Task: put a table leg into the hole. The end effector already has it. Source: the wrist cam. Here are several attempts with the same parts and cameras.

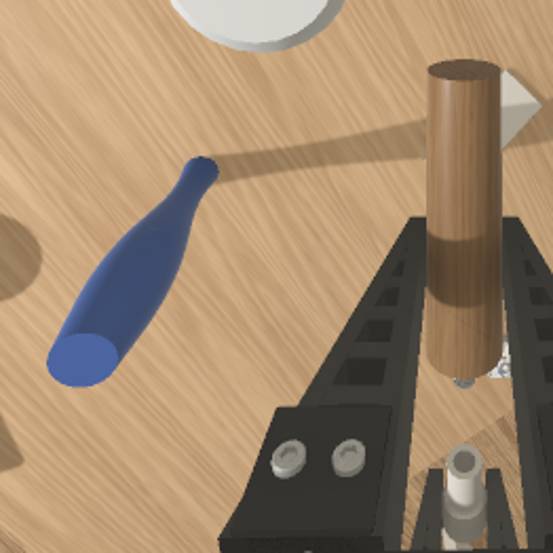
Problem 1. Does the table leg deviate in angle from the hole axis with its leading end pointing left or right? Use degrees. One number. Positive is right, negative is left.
0

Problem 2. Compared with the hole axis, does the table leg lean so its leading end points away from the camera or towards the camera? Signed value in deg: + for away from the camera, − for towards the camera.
0

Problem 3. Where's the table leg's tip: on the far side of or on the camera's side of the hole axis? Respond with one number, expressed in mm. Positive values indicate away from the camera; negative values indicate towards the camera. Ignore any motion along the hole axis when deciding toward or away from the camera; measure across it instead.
0.0

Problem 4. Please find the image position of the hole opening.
x=464, y=461

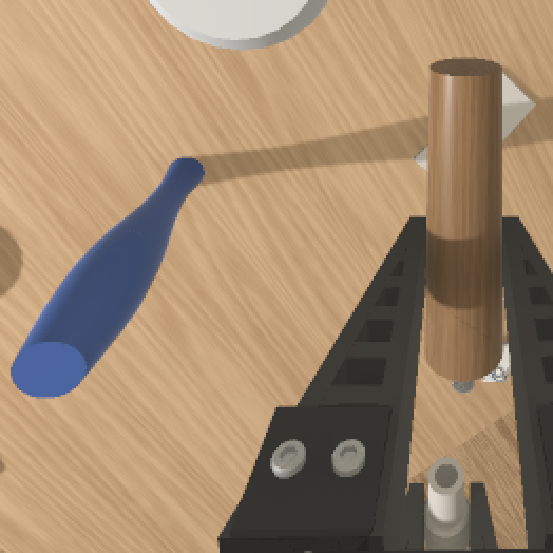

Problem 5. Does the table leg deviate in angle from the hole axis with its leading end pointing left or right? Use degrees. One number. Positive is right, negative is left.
0

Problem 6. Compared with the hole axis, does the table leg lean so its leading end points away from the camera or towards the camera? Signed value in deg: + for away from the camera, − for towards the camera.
-2

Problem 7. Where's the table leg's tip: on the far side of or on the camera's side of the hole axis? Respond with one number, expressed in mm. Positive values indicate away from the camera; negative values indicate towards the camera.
4.2

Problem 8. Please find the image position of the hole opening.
x=446, y=475

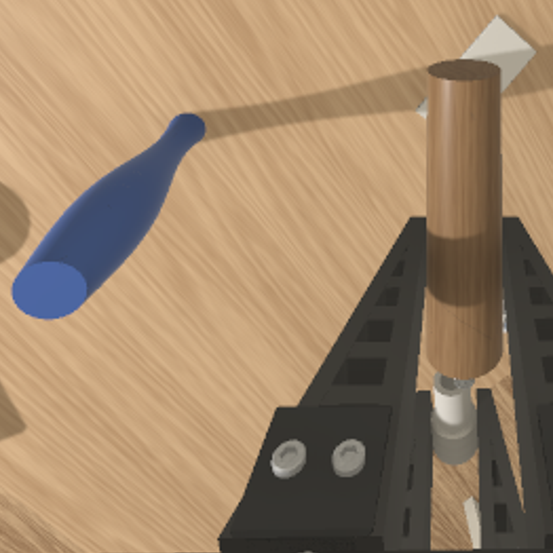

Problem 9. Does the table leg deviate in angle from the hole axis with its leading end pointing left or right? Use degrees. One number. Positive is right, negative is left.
-3

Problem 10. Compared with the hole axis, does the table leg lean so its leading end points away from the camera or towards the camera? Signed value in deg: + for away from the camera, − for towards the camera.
-1

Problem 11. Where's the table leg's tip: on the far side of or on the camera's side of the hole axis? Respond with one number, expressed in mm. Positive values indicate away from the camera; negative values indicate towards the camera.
-0.9

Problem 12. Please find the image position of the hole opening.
x=451, y=379

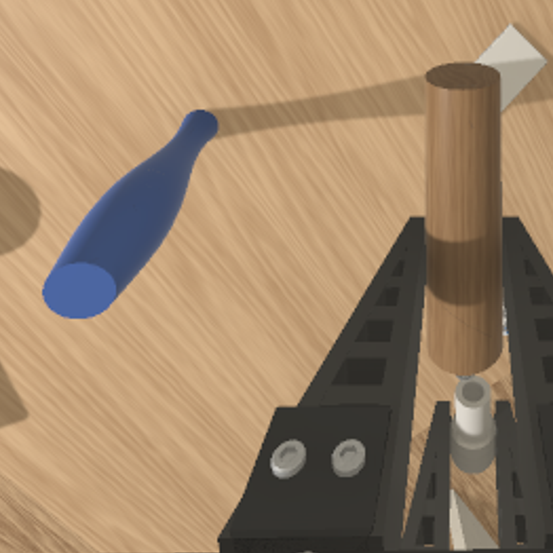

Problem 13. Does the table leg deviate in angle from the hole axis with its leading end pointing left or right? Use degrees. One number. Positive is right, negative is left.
0

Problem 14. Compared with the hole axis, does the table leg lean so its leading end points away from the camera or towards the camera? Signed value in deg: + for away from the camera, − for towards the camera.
2

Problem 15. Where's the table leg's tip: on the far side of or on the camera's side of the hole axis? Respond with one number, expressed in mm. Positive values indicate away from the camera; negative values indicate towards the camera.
0.2

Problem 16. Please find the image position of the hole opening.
x=473, y=391

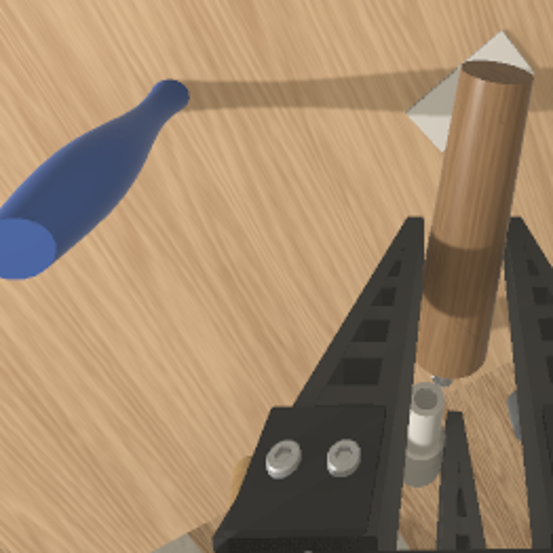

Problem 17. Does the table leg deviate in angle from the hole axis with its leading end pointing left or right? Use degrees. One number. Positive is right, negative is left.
-2

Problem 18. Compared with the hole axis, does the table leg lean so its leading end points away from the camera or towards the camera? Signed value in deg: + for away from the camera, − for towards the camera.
0

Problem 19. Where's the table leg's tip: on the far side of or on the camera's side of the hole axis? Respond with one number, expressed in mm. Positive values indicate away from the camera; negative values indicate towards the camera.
4.2

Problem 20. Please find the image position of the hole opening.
x=426, y=398

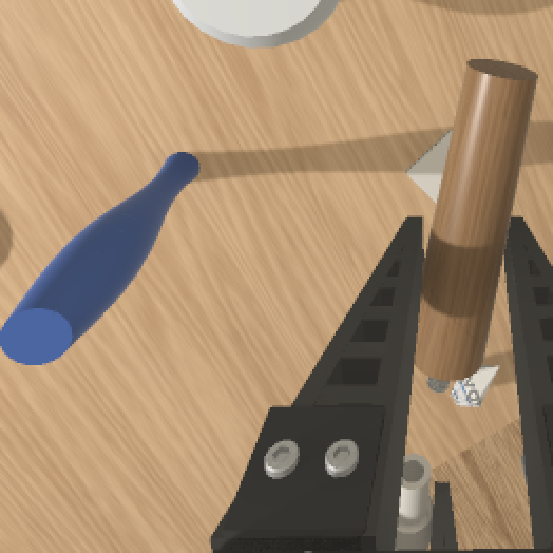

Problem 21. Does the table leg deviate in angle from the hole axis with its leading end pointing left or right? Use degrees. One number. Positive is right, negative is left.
-6

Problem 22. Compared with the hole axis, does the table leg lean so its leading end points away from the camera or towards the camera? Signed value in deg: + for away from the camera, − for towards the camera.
1

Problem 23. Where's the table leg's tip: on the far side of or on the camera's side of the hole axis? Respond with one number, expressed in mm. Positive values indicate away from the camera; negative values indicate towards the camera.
-0.4

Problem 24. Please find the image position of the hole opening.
x=412, y=471

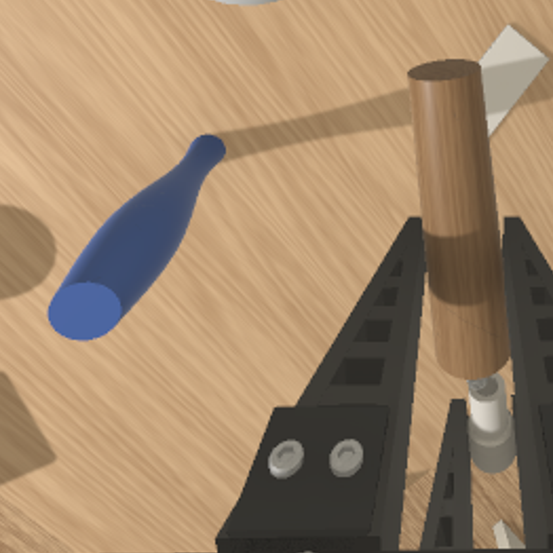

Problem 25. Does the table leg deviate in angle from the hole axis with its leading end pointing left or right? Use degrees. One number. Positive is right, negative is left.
0

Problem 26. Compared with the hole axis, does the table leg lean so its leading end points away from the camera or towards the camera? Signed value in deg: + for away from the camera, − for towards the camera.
0

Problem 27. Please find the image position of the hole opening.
x=486, y=385

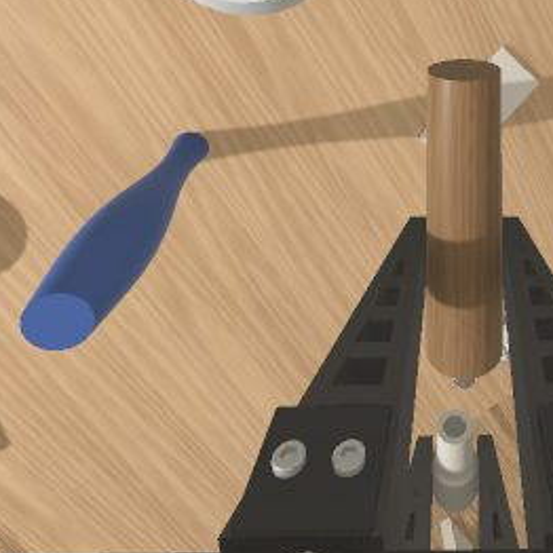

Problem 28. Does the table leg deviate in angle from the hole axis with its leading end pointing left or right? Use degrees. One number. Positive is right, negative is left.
0

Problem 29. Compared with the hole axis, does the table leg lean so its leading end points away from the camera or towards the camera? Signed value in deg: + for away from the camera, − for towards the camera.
0

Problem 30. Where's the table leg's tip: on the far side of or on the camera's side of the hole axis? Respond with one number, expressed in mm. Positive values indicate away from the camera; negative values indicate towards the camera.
1.7

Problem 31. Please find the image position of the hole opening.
x=454, y=426
